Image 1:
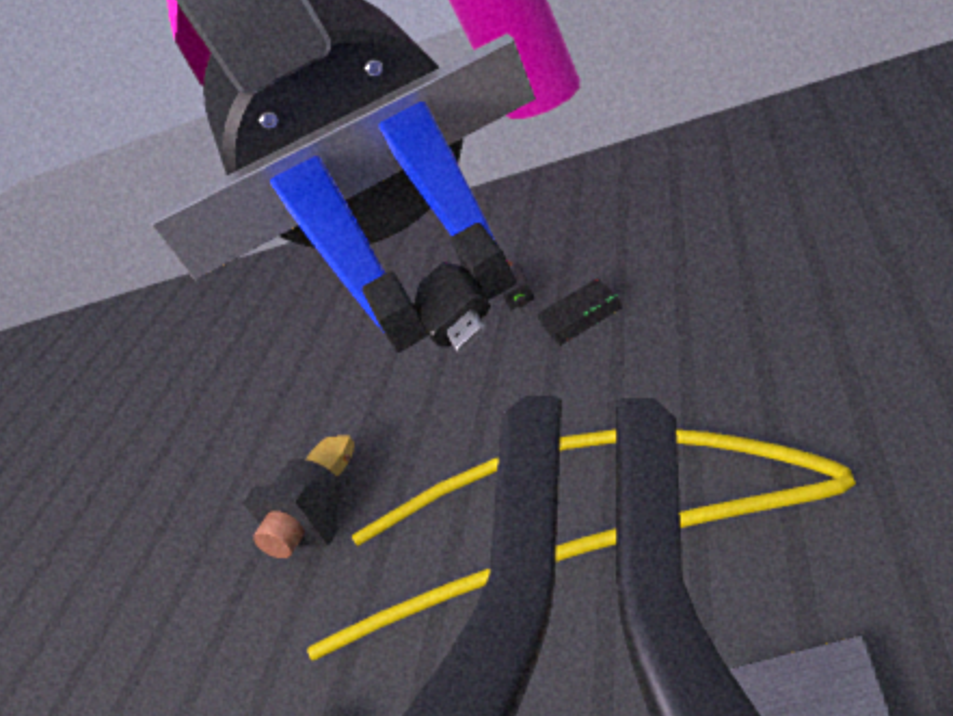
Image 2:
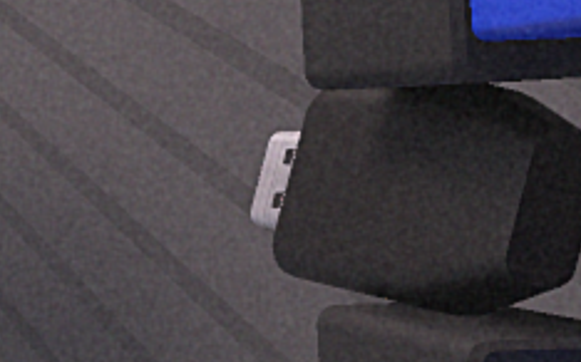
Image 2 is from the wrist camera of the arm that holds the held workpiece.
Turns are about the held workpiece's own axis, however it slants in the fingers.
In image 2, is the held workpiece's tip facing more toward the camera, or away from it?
Away
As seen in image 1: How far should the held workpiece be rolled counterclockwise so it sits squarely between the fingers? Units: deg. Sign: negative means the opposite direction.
-16
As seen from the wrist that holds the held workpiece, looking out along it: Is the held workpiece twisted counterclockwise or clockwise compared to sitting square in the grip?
Clockwise
